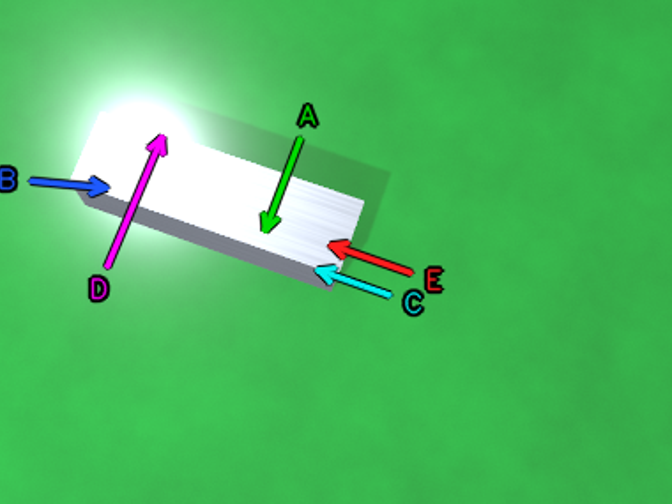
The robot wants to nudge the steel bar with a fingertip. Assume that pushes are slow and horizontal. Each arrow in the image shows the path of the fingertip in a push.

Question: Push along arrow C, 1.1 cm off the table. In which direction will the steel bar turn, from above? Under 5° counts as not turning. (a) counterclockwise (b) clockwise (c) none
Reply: c
